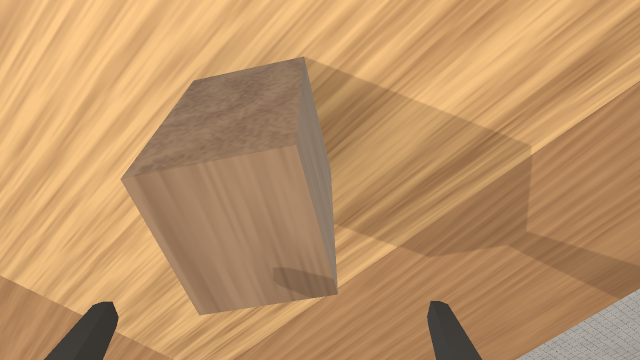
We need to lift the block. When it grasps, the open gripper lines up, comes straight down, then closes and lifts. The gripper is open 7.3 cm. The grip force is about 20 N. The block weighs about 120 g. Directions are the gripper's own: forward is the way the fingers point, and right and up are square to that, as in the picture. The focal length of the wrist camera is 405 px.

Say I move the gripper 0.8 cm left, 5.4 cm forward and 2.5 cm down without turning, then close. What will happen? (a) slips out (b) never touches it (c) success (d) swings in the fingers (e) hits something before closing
c

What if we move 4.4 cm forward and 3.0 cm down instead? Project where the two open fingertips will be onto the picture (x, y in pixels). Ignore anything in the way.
(187, 264) and (388, 264)
